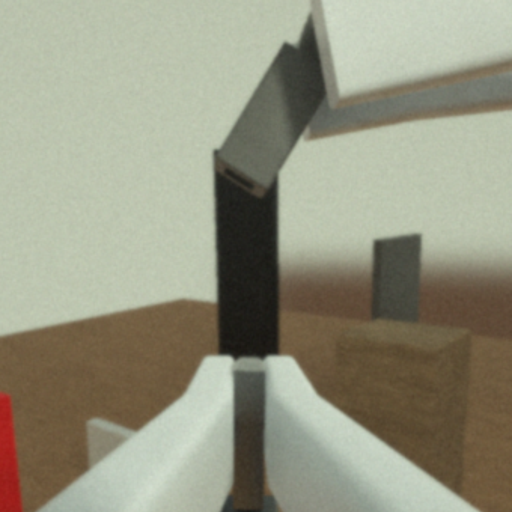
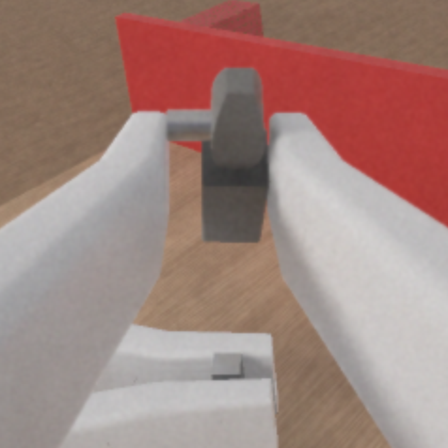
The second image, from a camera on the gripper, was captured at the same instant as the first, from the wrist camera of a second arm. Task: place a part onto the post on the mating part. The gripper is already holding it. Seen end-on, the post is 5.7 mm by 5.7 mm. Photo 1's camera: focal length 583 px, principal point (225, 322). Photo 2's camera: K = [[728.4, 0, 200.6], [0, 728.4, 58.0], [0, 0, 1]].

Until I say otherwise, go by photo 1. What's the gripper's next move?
Tilt the part's rear end 31.2° to the left and 10.8° nearer to the camera, pivoting on its leading end. Turn it 3.6° clockwise, as seen from its rear end. Shift the part 2.1 mm to the right and 4.8 mm nearer to the camera. Then slide it straight on.
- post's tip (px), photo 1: (249, 359)
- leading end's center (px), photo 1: (238, 179)
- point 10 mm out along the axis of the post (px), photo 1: (249, 306)
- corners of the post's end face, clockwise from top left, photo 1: (241, 357), (257, 357), (257, 361), (241, 361)
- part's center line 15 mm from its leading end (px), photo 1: (282, 107)
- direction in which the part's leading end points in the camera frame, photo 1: [-0.52, 0.85, 0.03]
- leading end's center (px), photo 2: (230, 215)
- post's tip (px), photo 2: (225, 358)
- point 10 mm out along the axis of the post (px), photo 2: (219, 319)
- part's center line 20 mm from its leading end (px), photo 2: (234, 164)
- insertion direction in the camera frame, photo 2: [0.13, 0.92, 0.36]
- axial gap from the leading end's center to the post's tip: 32.7 mm
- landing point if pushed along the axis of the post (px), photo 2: (249, 350)
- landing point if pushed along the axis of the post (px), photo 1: (238, 352)
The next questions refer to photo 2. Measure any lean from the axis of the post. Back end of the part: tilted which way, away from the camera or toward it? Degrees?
Toward the camera, 32.6°
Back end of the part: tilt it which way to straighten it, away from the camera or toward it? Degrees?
Away from the camera, 32.6°
